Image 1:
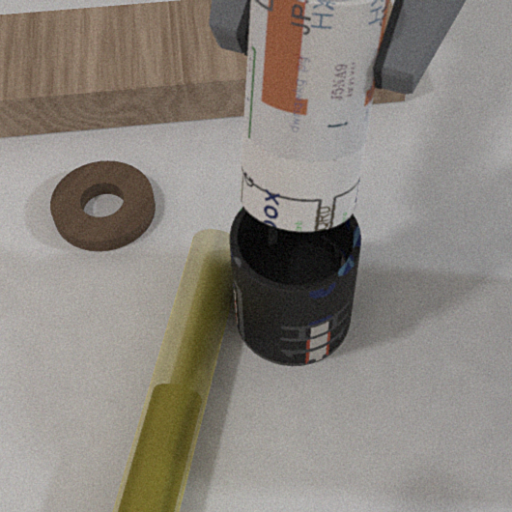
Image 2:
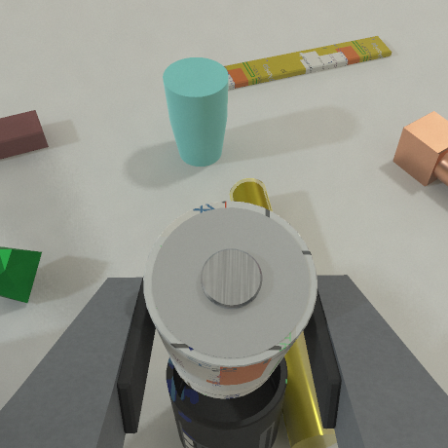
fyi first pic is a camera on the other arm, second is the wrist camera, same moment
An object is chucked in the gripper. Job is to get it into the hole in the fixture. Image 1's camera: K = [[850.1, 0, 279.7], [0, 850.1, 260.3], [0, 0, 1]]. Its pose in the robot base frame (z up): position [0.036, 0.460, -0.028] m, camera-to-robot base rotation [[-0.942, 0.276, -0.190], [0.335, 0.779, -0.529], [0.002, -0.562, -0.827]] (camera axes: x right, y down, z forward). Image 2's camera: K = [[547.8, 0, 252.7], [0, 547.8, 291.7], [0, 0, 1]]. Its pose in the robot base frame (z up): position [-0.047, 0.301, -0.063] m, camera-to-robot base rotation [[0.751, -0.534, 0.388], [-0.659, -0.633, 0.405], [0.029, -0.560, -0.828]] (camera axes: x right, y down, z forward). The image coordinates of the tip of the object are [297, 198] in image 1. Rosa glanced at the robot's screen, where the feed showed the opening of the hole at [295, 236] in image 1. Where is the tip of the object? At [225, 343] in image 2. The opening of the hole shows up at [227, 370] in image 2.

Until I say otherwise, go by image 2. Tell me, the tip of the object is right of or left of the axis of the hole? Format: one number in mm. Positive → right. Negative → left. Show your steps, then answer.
Bottom at [225, 343], hole at [227, 370]
Gap along the axis ≈ 14.6 mm
Pushed straight in, it lands at [226, 370]
Its miss has a component of 1.1 px left
Scale that way ≈ 3.88 px/mm
Offset = 1.1 / 3.88 = 0.3 mm
So: -0.3

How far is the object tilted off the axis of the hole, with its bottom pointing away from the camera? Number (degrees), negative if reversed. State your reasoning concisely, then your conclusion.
Bottom at [225, 343]
50 mm back along its center line: [231, 279]
If it were straight, that would be at [221, 192]
The difference has a component of 76.9 px towards the camera
At about 4.98 px/mm, that's 76.9 / 4.98 = 15.4 mm
Its upper end leans asin(15.4 / 50) = 18° that way, so its bottom points away from the camera
So: +18

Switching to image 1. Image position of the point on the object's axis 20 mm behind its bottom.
[306, 118]

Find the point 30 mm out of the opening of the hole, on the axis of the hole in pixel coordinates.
[297, 151]

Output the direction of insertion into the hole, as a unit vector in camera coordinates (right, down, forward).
[0.00, 0.56, 0.83]

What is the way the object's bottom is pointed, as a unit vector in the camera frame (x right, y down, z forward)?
[-0.08, 0.78, 0.62]

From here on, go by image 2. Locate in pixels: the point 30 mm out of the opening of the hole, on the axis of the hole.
[225, 308]

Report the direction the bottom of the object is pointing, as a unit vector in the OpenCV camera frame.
[-0.07, 0.28, 0.96]

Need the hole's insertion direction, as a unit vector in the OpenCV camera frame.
[-0.03, 0.56, 0.83]

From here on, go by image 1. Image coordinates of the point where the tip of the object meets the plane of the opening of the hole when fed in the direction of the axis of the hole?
[296, 236]

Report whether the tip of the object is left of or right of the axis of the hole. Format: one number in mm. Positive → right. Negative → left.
+0.3
